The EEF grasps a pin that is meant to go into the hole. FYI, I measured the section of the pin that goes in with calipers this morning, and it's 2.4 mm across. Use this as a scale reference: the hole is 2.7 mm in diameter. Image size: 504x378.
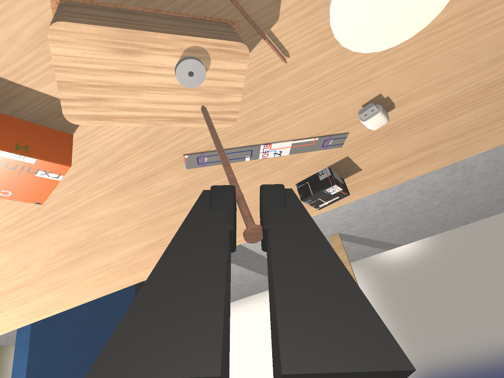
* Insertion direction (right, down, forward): [-0.29, -0.67, 0.68]
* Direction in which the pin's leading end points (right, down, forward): [-0.28, -0.59, 0.76]
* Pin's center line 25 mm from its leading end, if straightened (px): (214,139)
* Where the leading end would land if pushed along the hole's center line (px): (190,73)
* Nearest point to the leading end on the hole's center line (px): (202,106)
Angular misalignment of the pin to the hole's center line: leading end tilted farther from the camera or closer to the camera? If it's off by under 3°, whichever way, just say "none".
Farther
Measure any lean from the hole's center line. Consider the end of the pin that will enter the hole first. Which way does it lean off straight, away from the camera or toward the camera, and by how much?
Away from the camera, 6°
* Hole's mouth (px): (191,74)
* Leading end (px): (202,105)
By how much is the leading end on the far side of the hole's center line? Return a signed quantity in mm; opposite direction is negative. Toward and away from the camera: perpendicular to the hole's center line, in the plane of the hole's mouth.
0
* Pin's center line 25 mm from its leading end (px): (213,133)
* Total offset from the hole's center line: 0 mm
